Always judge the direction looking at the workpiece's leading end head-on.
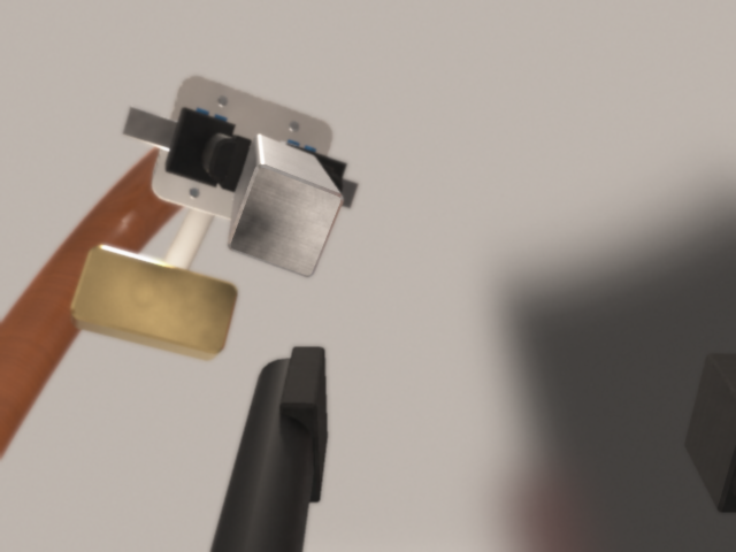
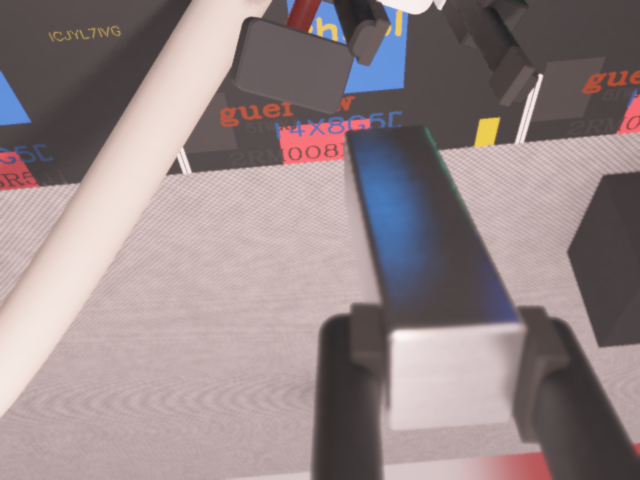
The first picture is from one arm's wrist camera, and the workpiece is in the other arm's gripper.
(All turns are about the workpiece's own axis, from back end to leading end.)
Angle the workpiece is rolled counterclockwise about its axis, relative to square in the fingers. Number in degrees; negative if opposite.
-2
